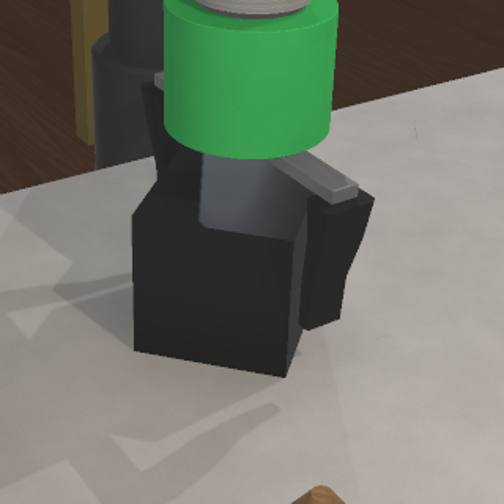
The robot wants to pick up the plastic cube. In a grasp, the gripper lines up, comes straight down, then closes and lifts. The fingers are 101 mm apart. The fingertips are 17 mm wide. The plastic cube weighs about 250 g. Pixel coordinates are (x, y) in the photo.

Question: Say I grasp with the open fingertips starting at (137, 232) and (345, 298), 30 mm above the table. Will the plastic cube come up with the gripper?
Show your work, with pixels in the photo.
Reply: Way in: clear.
The fingers overlap it by 35 mm from their tips.
Width at the pads: 69 mm
Once gripped, the pads press on it about 15° from head-on.
Weight: about 250 g
Center of mass: (231, 258), 1 mm horizontally from the middle of where it's gripped
The pads can hold that.
Answer: Yes.
